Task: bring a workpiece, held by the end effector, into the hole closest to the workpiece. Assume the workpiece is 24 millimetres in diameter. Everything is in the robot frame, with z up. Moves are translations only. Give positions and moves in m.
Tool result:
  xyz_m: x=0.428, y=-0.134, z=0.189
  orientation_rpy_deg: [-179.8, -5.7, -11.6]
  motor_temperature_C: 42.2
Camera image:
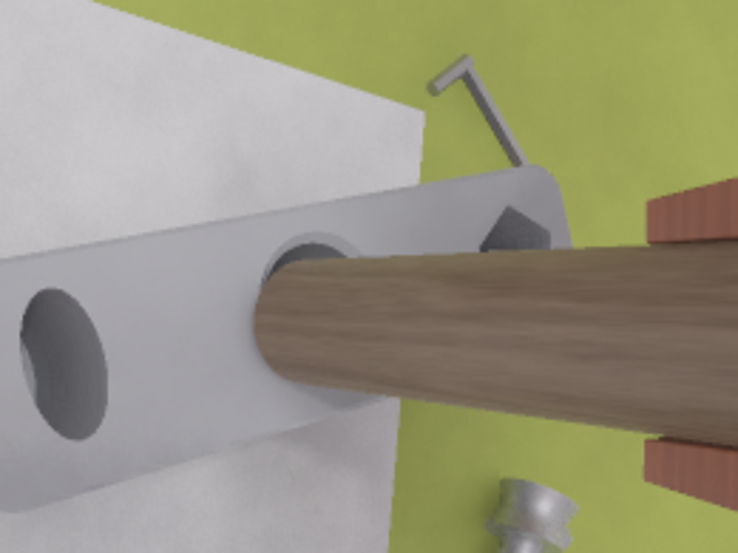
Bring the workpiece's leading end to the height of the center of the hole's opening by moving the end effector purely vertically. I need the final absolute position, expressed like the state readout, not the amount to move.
x=0.428, y=-0.134, z=0.186
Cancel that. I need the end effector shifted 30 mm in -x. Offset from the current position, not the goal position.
x=-0.030, y=0.000, z=0.000
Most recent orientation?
[-179.8, -5.7, -11.6]
